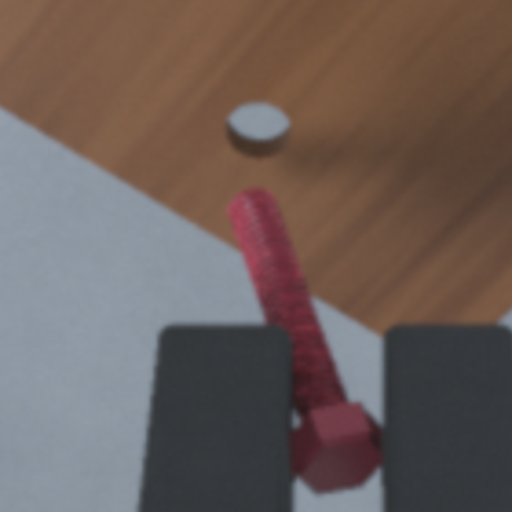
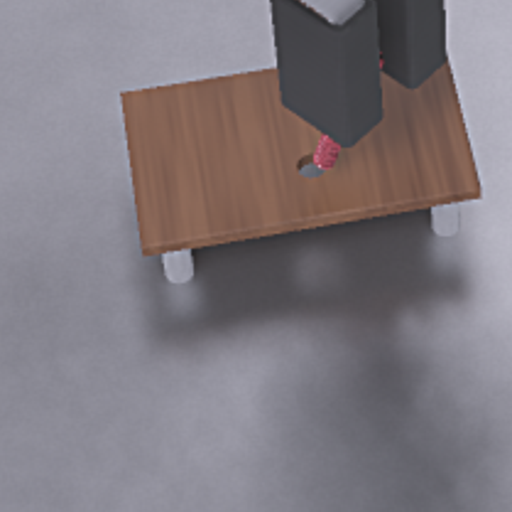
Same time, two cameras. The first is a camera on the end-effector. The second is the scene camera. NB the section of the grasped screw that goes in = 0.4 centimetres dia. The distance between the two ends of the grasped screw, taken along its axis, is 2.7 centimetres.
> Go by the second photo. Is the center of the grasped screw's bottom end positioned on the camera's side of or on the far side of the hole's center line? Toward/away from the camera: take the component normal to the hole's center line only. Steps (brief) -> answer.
The second photo: tip at (323, 161), hole at (311, 165)
The first photo: tip at (251, 205), hole at (258, 131)
Let g be the gap along the axis, d the offset away from the second photo's camera, and s the offset to the right in the second photo
s ≈ 2.1 mm
In the second photo it looks 0.6 mm out along the axis: 0.61 g + 0.8 d = 0.6
In the first photo it looks 5.8 mm out along the axis: 0.56 g - 0.66 d + 0.5 s = 5.8
Solving: g = 4.9 mm, d = -3.0 mm
=> camera's side
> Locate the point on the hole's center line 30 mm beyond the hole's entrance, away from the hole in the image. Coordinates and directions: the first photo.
(241, 381)
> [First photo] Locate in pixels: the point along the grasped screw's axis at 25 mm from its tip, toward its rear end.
(337, 447)
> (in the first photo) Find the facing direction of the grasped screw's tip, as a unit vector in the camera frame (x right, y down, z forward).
[-0.27, -0.74, 0.61]
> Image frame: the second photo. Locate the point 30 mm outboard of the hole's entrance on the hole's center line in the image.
(300, 55)
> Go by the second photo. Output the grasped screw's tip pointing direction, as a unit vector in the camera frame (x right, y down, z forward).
[-0.30, 0.72, 0.63]
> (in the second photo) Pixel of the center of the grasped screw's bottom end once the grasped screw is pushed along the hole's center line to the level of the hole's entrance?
(325, 178)
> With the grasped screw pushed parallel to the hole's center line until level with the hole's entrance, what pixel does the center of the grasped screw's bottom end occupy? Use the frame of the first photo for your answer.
(254, 169)
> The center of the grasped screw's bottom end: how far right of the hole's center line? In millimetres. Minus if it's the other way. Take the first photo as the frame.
-0.1
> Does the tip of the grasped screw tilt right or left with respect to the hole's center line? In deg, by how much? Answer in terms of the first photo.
left, 17 degrees
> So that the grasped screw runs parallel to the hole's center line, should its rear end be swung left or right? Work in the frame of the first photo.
left
